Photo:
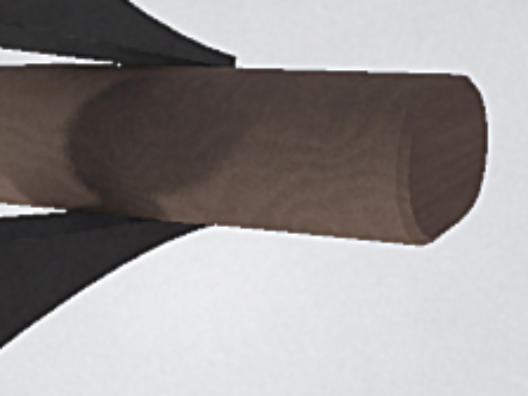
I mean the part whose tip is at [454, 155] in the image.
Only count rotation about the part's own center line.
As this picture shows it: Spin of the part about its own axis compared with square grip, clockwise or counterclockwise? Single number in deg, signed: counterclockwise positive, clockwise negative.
10
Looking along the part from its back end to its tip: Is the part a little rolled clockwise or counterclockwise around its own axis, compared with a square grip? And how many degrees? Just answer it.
clockwise, 10°
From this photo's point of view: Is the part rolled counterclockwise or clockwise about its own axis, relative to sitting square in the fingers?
counterclockwise
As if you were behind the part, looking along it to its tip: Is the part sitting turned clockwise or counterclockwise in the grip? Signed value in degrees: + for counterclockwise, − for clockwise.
-10
